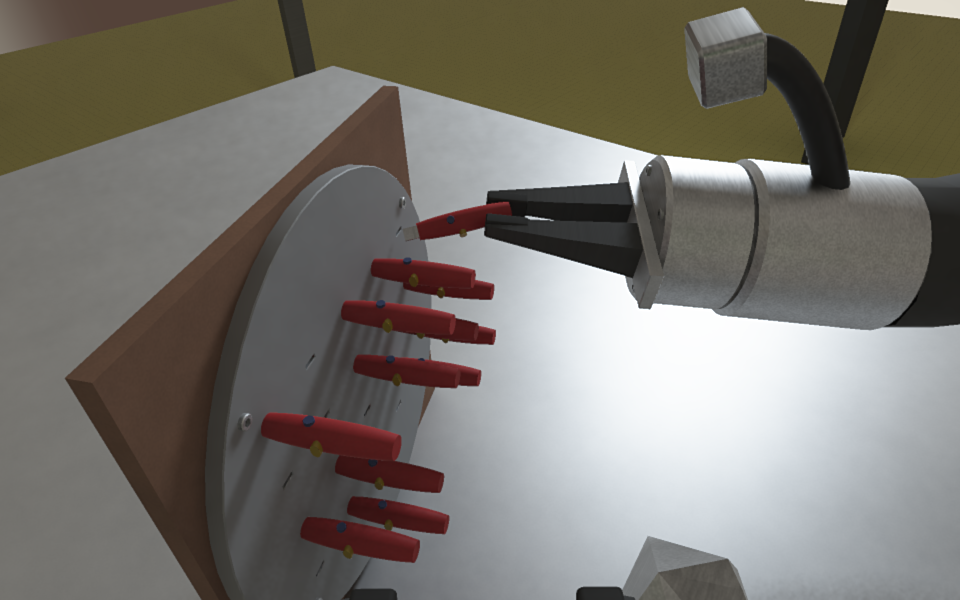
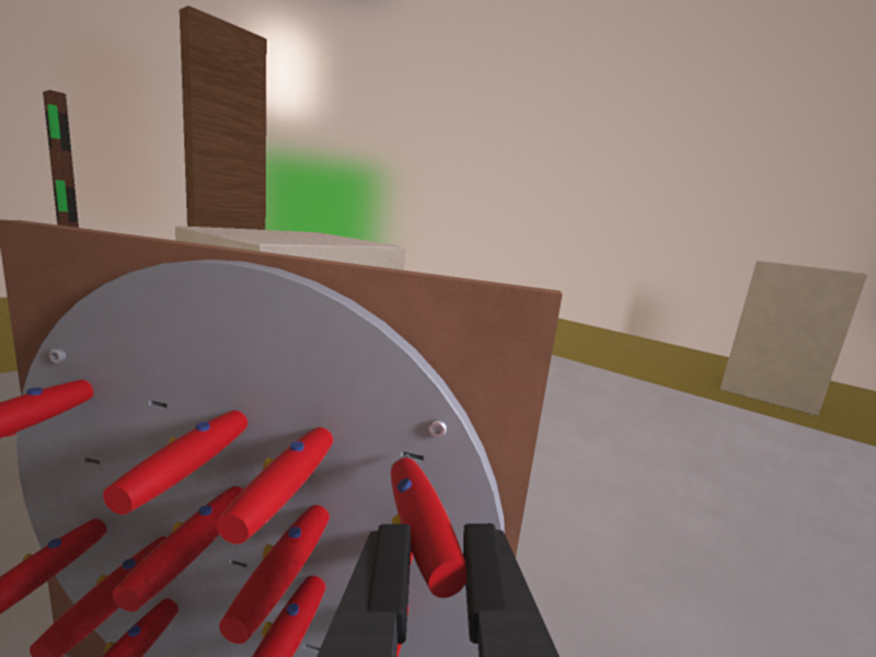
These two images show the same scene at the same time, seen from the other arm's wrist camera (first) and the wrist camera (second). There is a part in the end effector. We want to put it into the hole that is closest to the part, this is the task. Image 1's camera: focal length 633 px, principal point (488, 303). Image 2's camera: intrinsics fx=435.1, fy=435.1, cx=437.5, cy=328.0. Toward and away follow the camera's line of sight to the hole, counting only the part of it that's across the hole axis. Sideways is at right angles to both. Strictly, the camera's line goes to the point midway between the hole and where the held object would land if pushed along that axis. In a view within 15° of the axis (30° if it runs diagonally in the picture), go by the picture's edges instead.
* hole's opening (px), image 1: (398, 231)
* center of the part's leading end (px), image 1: (403, 235)
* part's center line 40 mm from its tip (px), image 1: (489, 215)
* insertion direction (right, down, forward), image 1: [-0.97, -0.12, 0.21]
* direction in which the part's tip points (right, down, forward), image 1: [-0.97, 0.24, -0.09]
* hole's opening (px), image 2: (412, 456)
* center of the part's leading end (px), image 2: (399, 460)
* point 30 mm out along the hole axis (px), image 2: (380, 520)
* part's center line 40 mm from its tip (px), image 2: (435, 546)
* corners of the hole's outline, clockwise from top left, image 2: (402, 452), (423, 456), (422, 461), (402, 456)
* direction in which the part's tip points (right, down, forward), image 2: [-0.27, -0.16, 0.95]
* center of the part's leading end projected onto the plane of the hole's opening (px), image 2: (403, 454)
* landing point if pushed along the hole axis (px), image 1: (396, 234)
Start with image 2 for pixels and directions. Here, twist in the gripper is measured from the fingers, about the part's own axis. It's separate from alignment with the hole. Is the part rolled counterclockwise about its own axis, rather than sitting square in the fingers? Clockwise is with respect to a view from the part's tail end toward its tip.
yes
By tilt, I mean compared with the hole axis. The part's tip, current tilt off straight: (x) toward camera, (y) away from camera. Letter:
y
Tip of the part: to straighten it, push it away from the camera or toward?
Toward
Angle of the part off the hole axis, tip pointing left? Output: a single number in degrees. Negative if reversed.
23
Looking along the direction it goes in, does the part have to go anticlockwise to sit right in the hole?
No
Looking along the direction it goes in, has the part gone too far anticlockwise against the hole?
Yes
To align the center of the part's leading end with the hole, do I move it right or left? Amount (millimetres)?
right, 2.9 mm
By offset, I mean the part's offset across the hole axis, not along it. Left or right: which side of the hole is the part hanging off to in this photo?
left
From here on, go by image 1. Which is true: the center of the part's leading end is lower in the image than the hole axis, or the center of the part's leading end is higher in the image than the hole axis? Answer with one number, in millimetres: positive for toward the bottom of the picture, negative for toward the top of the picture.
1.4
